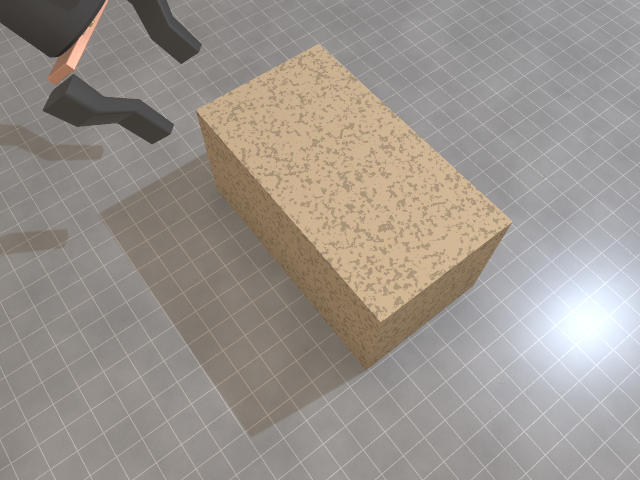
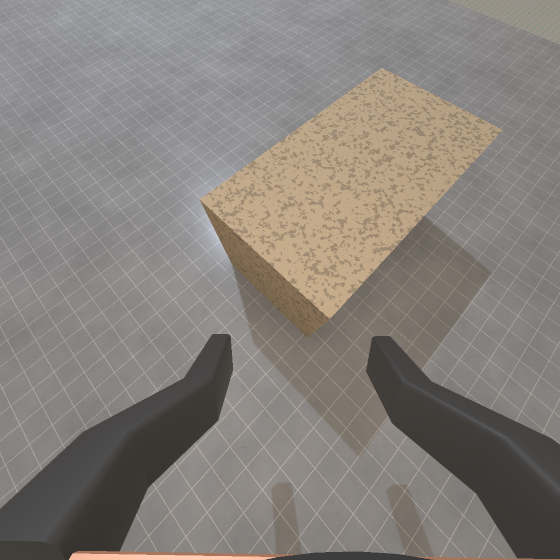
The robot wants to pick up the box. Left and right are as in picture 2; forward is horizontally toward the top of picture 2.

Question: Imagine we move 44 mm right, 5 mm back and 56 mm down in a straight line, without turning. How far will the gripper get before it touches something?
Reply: All the way
